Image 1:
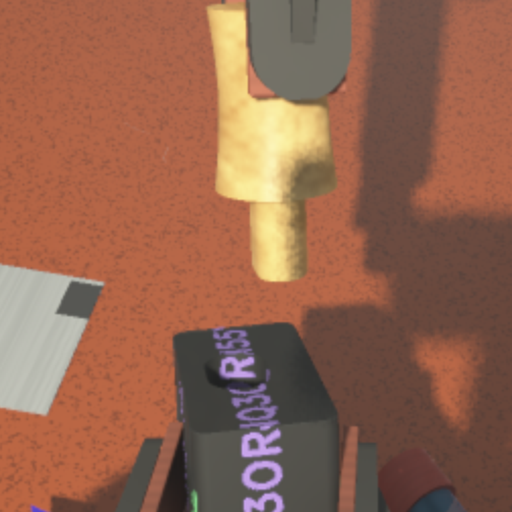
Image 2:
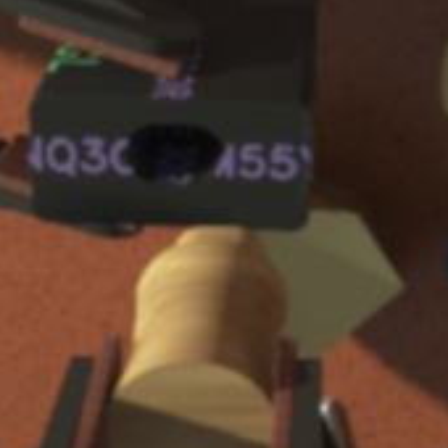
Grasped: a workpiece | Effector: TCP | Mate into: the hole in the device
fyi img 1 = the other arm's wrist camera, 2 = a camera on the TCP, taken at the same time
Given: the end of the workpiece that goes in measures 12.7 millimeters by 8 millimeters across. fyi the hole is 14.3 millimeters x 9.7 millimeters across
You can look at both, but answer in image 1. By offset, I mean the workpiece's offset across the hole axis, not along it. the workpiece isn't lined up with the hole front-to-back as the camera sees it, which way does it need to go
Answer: forward, toward the camera

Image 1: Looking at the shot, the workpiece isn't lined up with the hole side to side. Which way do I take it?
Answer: Left

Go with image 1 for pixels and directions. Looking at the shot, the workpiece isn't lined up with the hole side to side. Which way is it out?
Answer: Right
